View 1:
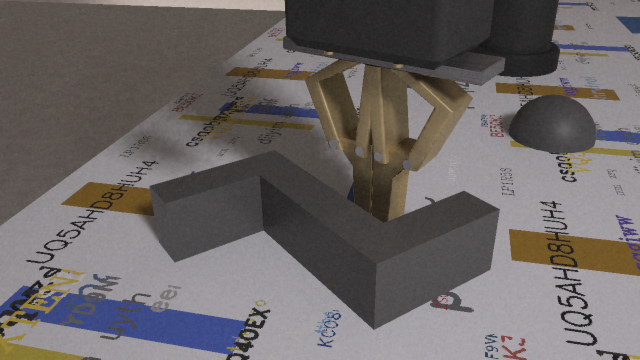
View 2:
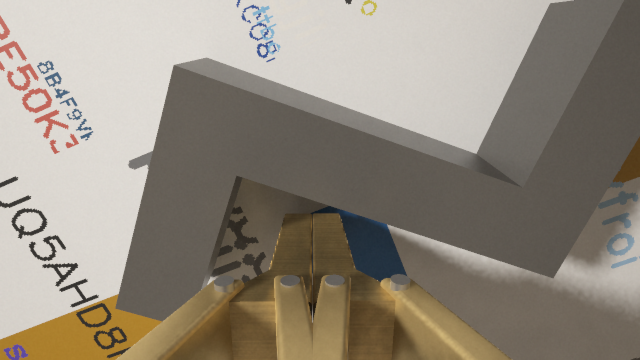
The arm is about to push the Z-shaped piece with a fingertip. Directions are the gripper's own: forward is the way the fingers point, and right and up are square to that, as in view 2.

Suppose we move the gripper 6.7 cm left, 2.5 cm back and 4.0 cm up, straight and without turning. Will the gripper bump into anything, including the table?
Yes

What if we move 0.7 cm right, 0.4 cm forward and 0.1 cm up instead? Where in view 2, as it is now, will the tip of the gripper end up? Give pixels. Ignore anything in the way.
(333, 228)
